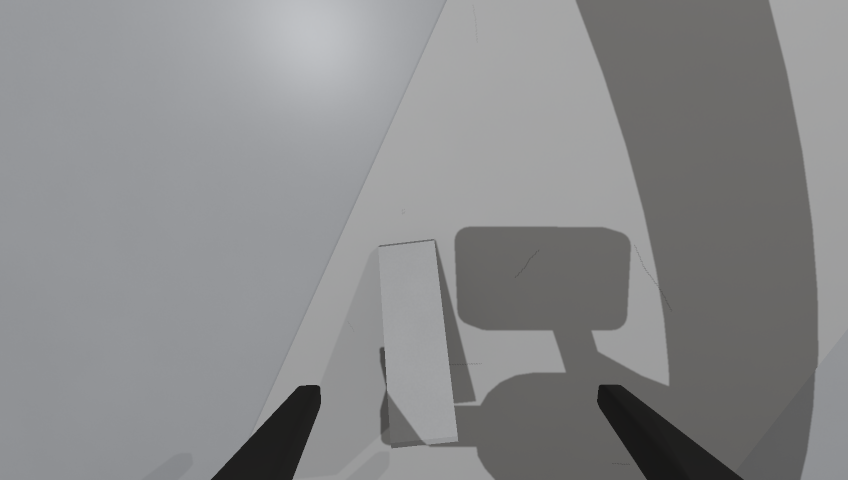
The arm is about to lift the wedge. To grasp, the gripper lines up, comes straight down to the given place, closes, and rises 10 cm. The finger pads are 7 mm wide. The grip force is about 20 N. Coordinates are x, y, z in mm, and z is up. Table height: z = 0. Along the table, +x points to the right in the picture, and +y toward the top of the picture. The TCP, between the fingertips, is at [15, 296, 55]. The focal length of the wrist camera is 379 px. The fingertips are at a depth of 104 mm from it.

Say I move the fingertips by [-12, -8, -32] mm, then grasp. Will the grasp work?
Yes.
